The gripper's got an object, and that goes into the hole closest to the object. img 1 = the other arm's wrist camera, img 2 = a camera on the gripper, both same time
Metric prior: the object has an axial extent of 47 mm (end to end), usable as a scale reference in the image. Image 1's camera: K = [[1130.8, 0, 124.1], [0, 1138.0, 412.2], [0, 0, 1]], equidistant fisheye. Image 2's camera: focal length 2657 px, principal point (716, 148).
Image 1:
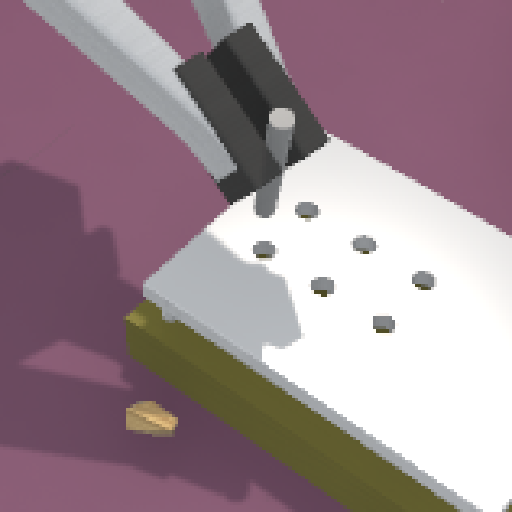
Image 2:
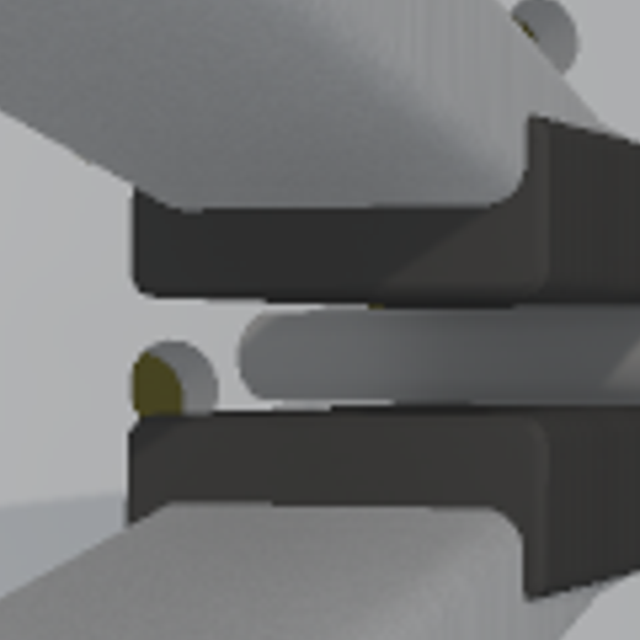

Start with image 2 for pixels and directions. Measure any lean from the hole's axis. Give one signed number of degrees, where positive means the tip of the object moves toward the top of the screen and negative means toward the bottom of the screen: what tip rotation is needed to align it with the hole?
-12
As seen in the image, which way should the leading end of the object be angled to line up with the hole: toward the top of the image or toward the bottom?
bottom
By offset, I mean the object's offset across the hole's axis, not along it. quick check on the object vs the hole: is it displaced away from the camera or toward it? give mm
toward the camera, 0.9 mm
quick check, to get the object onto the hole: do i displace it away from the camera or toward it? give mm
away from the camera, 0.9 mm
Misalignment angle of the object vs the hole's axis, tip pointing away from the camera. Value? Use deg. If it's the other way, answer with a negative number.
-12
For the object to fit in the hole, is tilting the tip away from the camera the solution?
Yes
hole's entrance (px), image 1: (264, 250)
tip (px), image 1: (264, 208)
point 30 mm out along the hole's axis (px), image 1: (268, 175)
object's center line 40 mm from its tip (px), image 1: (279, 133)
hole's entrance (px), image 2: (174, 388)
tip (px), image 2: (270, 356)
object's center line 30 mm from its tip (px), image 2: (604, 356)
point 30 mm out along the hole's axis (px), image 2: (381, 324)
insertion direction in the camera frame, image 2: [-0.61, 0.21, 0.77]
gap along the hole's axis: 16.6 mm
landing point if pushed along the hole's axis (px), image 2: (163, 389)
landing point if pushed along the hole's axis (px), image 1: (262, 248)
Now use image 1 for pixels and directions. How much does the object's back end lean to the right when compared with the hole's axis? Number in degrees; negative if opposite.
+4
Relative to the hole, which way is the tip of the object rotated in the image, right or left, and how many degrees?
Left, 4 degrees
